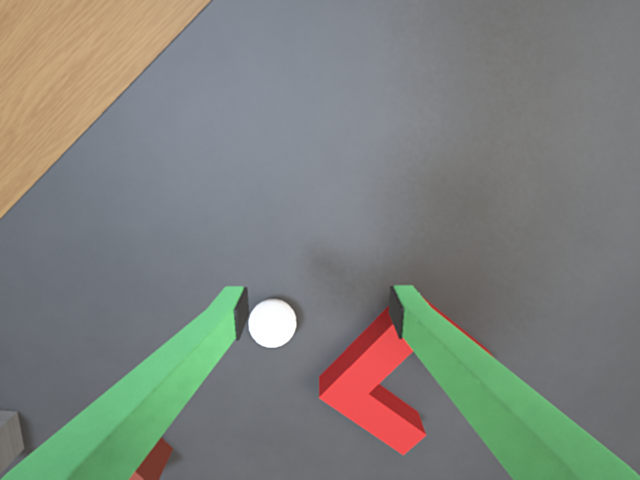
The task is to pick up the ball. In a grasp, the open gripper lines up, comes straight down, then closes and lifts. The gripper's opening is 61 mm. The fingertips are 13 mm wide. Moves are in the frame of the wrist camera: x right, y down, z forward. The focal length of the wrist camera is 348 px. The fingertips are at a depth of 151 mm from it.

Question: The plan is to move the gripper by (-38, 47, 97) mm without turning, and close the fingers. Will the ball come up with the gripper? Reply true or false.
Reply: false
